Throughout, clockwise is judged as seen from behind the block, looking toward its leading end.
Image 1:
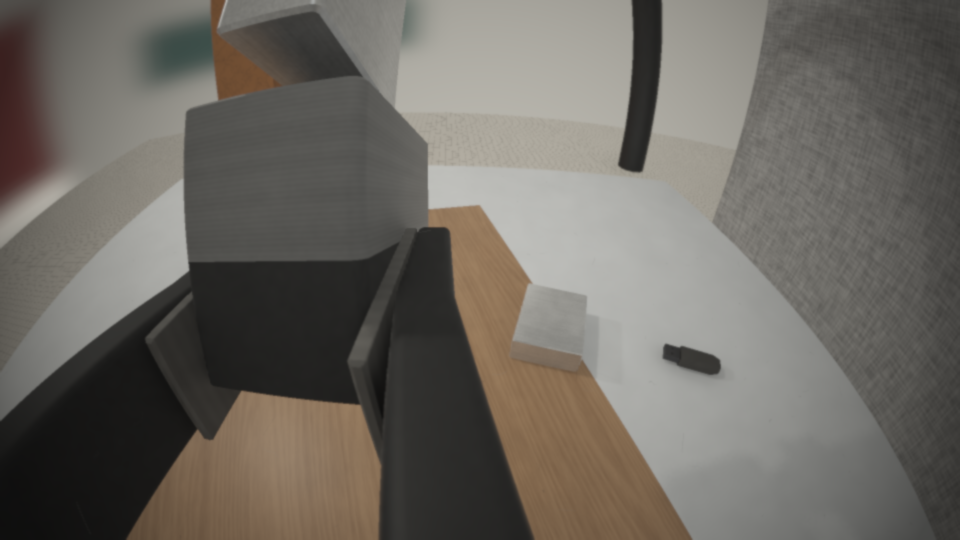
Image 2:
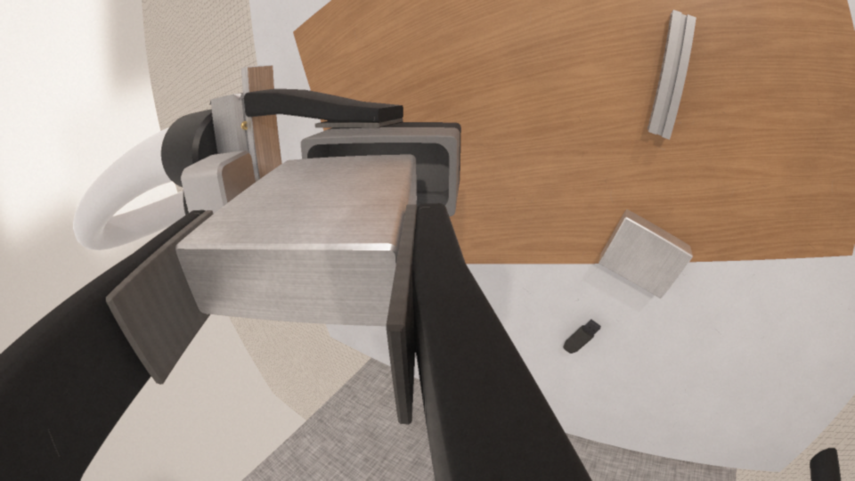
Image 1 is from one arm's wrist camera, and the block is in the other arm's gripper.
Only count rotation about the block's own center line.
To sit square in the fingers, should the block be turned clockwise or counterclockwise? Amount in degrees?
0.0 deg
